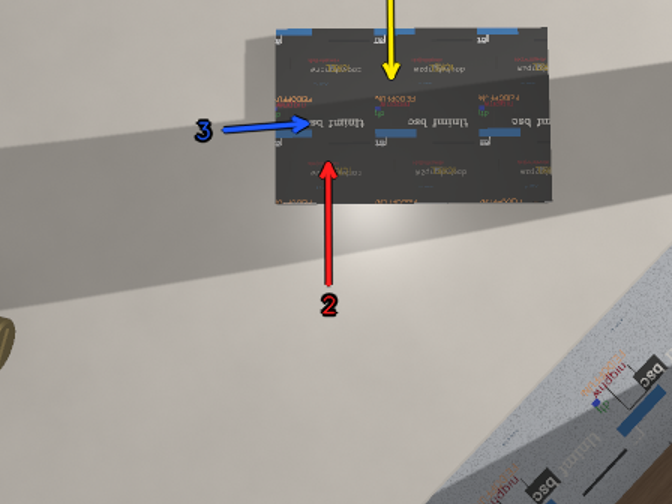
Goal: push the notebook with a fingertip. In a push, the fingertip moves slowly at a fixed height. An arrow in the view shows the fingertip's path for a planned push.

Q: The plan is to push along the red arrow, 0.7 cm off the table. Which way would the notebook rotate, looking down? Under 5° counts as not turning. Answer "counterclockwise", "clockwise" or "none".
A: clockwise
